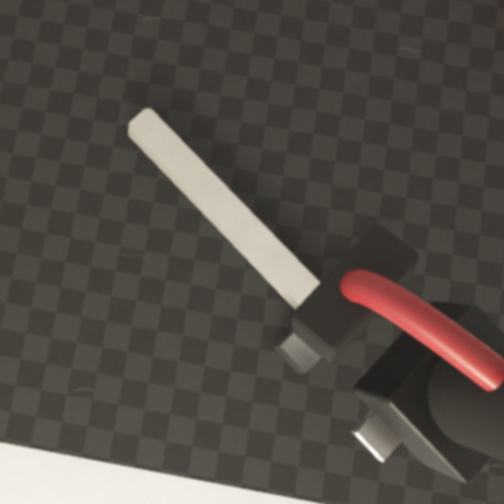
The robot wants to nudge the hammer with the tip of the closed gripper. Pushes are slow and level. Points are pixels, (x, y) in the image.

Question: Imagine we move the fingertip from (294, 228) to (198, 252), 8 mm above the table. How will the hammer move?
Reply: It slides, and turns counterclockwise by about 35° (seen from above).
